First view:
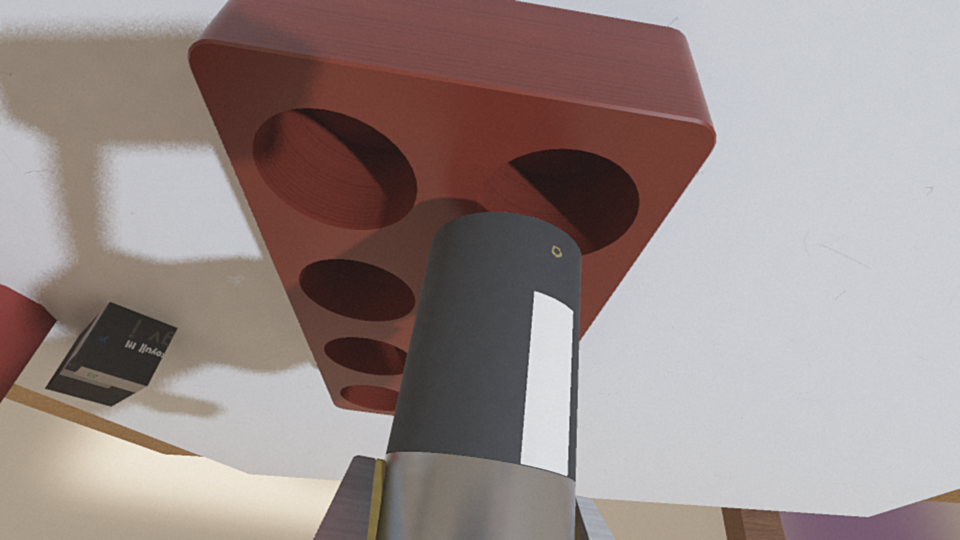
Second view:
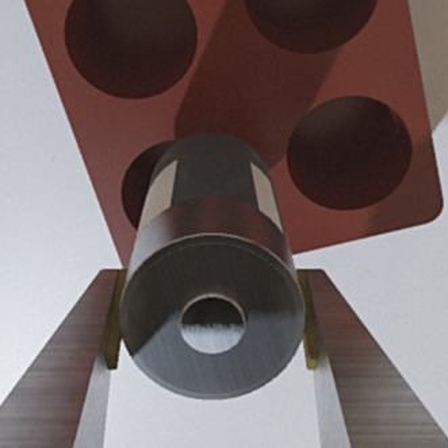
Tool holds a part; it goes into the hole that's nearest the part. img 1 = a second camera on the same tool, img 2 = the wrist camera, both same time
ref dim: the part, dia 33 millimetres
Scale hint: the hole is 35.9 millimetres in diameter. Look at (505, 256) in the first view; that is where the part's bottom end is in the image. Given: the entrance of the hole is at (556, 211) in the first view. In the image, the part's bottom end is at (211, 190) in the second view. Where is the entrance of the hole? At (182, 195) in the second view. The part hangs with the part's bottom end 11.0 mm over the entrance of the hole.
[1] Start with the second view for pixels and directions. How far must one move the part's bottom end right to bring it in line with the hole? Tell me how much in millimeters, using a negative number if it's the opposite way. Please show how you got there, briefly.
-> Tip at (211, 190), hole at (182, 195)
Gap along the axis ≈ 11.0 mm
Pushed straight in, it lands at (211, 172)
Its miss has a component of 27.9 px right
Scale that way ≈ 3.46 px/mm
Offset = 27.9 / 3.46 = 8.1 mm
Answer: -8.1

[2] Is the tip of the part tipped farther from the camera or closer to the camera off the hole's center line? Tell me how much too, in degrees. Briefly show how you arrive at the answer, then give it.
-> If it were straight, the part would be seen about 27° from end-on
It's seen about 22° from end-on
Its back end leans 27 - 22 = 5° closer to the camera, so its tip points farther from the camera
Answer: 5° farther

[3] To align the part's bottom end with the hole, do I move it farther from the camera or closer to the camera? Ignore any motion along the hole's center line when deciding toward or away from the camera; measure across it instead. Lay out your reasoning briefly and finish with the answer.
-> The second view: tip at (211, 190), hole at (182, 195)
The first view: tip at (505, 256), hole at (556, 211)
Let g be the gap along the axis, d the offset away from the second view's camera, and s the offset to the right in the second view
s ≈ 8.1 mm
In the second view it looks -2.2 mm out along the axis: 0.47 g + 0.88 d - 0.04 s = -2.2
In the first view it looks 9.6 mm out along the axis: 0.74 g - 0.56 d - 0.37 s = 9.6
Solving: g = 11.0 mm, d = -8.0 mm
Answer: Farther

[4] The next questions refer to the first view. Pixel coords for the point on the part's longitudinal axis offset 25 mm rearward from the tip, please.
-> (491, 365)

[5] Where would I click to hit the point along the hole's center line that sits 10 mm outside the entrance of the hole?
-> (556, 246)

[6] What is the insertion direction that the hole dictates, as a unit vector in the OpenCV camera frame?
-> [0.09, -0.82, 0.57]

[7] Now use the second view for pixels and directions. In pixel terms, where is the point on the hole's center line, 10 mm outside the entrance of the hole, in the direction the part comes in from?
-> (180, 213)

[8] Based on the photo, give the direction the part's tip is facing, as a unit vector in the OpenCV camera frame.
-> [0.00, -0.21, 0.98]

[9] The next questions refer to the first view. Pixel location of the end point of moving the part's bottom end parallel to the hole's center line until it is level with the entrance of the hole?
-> (507, 218)

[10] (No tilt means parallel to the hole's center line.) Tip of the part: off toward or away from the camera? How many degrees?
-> Toward, 5°

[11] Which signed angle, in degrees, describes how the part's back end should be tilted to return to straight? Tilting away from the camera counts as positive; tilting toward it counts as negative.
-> -5°
